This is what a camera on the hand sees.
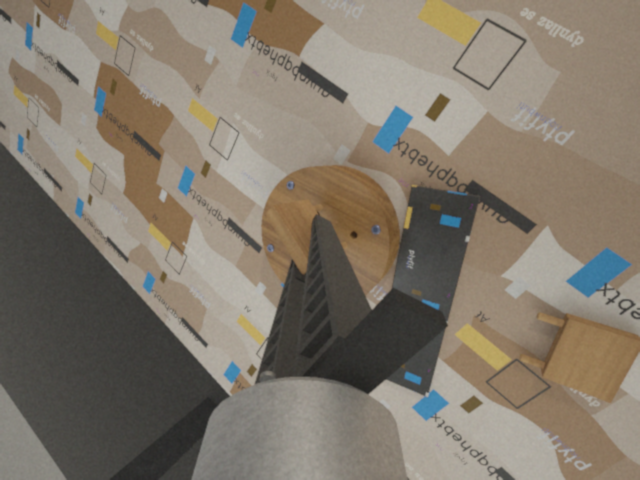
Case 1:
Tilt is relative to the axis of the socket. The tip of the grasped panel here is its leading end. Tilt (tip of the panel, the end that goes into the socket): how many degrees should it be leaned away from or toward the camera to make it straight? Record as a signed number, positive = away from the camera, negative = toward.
5°

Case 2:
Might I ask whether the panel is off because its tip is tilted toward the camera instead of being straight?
Yes

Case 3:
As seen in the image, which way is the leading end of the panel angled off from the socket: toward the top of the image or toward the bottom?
bottom

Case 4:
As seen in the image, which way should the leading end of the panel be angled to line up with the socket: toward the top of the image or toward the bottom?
top

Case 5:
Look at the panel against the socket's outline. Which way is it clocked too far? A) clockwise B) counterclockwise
A

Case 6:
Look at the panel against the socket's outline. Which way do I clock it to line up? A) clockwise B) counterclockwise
B

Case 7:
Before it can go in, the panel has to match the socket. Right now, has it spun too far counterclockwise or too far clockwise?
clockwise

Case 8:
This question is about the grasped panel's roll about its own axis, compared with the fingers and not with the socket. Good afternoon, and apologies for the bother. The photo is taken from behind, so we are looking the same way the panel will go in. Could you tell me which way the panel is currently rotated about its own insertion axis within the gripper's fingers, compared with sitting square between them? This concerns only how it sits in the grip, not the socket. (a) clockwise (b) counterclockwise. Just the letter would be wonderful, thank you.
a
